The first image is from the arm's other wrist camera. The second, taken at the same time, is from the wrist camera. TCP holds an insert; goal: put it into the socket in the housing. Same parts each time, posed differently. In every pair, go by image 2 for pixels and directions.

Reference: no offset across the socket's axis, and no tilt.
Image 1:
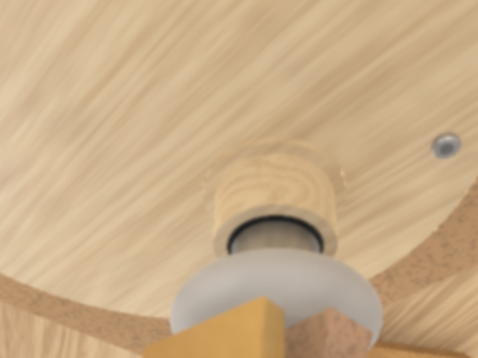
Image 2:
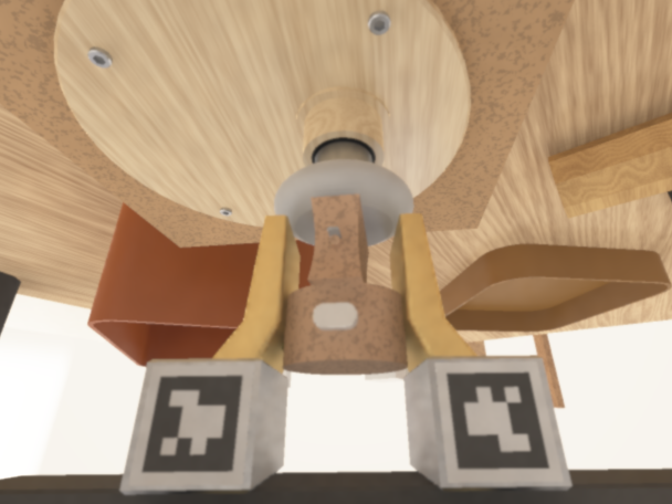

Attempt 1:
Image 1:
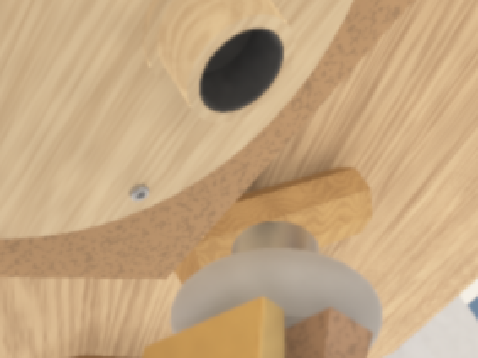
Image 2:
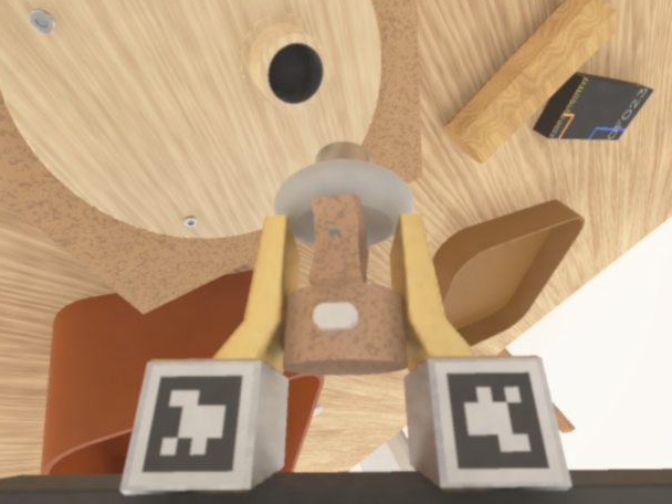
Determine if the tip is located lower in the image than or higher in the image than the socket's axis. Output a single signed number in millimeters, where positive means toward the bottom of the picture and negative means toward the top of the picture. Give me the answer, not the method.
10.9
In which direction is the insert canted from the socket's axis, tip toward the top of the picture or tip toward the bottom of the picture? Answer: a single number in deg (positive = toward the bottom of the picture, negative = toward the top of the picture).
-19
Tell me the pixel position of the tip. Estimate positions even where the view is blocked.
(343,159)

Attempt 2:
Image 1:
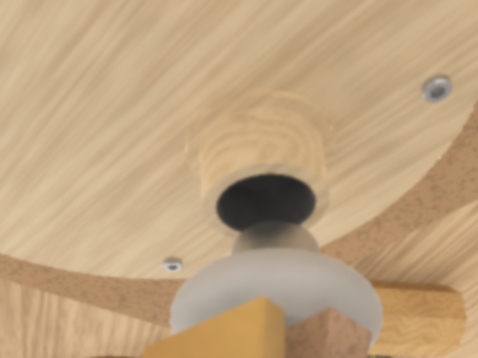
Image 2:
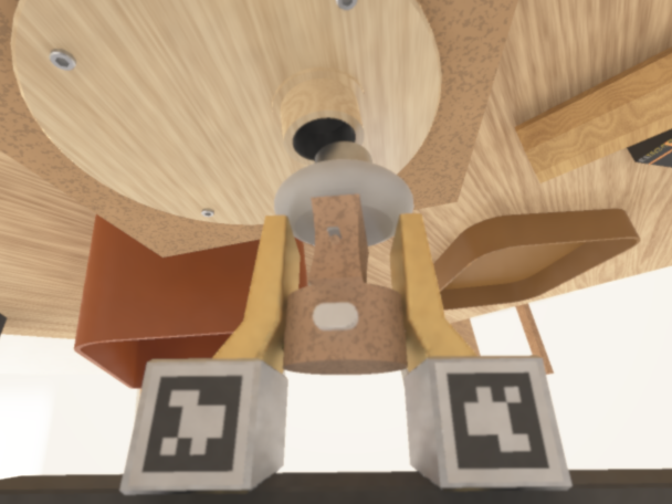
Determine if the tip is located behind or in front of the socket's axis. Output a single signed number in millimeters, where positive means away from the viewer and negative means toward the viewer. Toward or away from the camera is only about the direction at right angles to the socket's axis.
1.9
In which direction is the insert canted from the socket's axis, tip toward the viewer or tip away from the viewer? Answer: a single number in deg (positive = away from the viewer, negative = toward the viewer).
1
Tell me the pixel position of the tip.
(343,159)

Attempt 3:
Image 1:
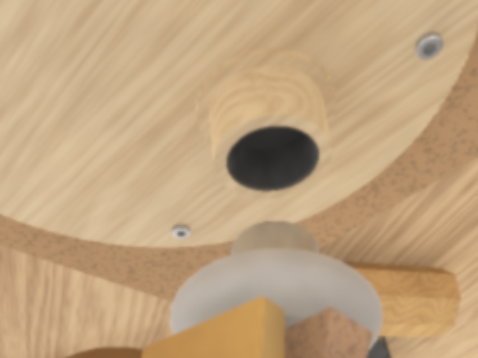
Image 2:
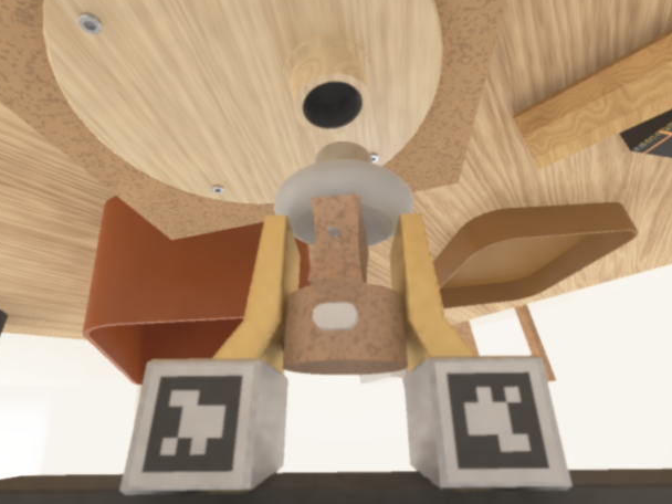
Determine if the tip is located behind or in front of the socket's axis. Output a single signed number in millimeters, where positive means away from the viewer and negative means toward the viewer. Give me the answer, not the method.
1.9
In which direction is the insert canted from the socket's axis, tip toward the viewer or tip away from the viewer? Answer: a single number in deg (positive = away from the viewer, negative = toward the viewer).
0
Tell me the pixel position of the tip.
(343,159)

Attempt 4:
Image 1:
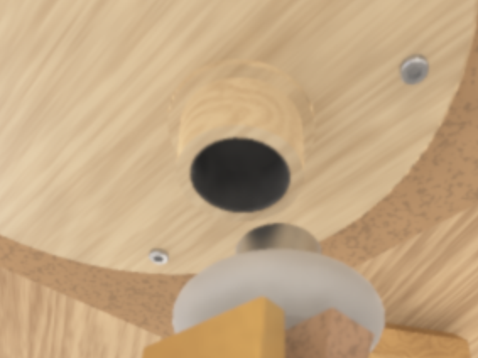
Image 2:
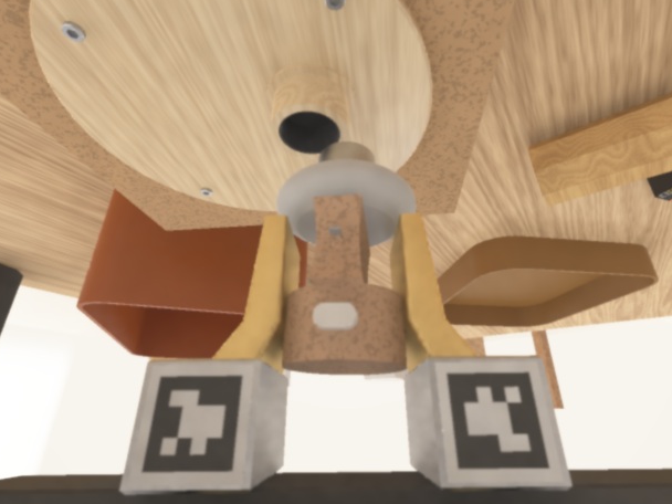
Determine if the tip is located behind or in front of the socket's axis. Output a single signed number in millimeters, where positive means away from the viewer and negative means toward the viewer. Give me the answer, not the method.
-0.9
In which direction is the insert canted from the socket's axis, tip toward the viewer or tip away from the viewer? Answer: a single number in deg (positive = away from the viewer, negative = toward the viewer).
0
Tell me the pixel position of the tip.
(346,159)

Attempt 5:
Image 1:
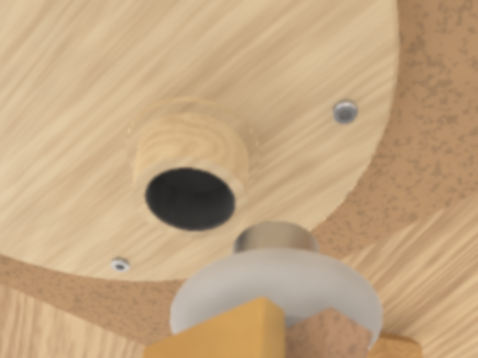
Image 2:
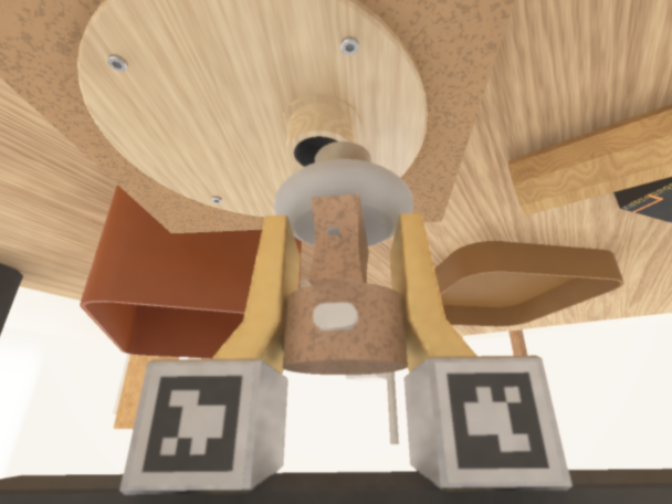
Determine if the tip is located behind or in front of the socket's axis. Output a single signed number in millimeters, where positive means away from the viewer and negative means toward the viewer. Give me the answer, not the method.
-13.1
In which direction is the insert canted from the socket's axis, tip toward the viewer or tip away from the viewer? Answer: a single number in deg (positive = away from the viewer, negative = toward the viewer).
0
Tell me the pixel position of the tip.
(343,159)
